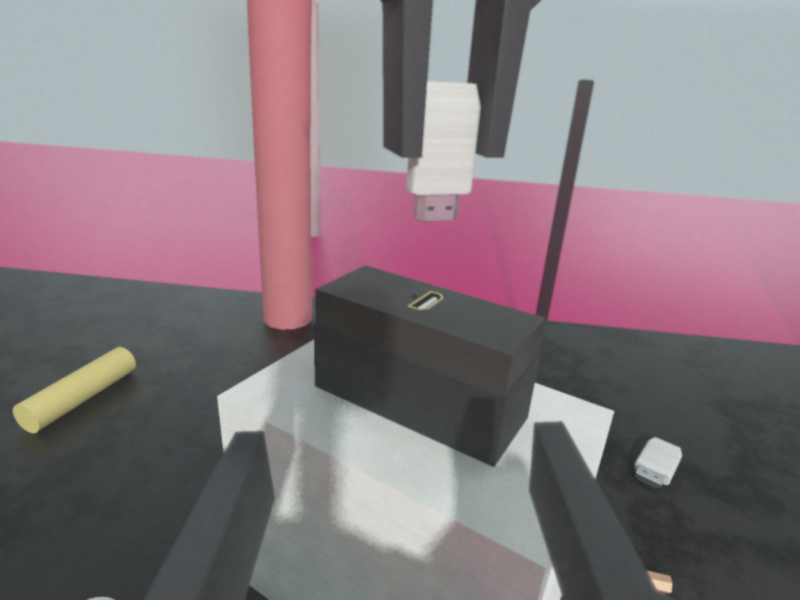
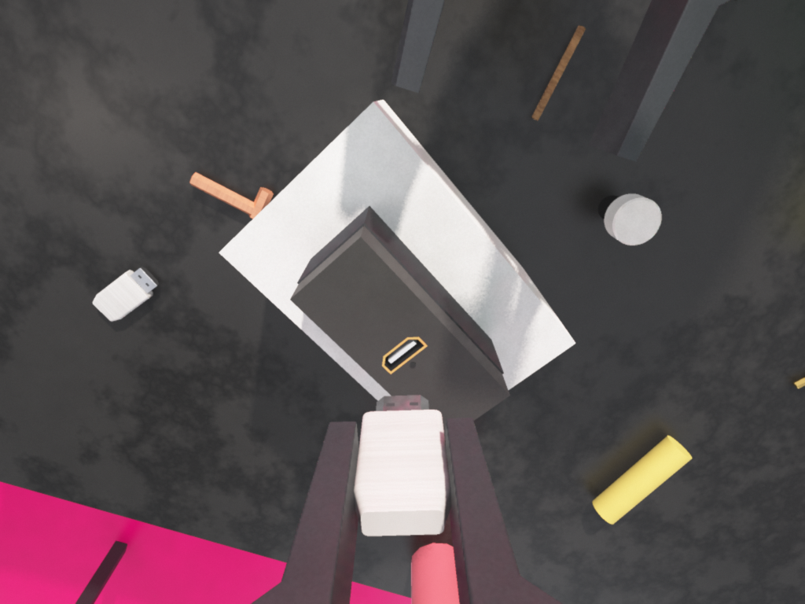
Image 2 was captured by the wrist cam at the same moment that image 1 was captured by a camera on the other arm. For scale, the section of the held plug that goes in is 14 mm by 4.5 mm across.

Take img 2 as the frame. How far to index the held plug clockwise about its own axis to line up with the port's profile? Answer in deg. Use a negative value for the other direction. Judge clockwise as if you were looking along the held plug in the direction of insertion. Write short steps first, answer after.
Across its tip, its midline runs from [376, 402] to [428, 401]
Matched to the port, that would run from [383, 416] to [422, 387]
So it's rolled about 39° clockwise
Answer: -39
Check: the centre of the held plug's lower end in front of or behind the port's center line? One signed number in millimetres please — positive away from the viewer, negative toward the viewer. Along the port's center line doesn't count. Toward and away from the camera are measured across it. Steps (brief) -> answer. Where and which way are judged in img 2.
Img 2: tip at [402, 402], port at [402, 353]
Img 1: tip at [436, 219], port at [427, 300]
Let g be the gap along the axis, d the offset away from img 2's camera, and s the offset to the right in img 2
s ≈ 0.1 mm
In img 2 it looks 13.1 mm out along the axis: 0.49 g + 0.87 d = 13.1
In img 1 it looks 26.3 mm out along the axis: 0.91 g + 0.39 d - 0.15 s = 26.3
Solving: g = 29.6 mm, d = -1.6 mm
Answer: -1.6
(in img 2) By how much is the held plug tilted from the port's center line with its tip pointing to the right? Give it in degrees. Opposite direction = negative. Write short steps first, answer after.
Tip at [402, 402]
30 mm back along its center line: [402, 483]
If it were straight, that would be at [402, 483]
The difference has a component of 0.0 px to the left
At about 4.66 px/mm, that's 0.0 / 4.66 = 0.0 mm
Its tail end leans asin(0.0 / 30) = 0° that way
Answer: 0
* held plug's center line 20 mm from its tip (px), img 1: [441, 155]
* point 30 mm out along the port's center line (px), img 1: [434, 217]
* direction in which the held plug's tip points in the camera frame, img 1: [-0.05, 0.91, 0.42]
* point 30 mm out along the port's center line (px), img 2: [402, 407]
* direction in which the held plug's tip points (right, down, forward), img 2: [0.00, -0.39, 0.92]
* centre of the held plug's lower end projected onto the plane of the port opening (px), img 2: [402, 349]
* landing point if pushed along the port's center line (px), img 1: [428, 302]
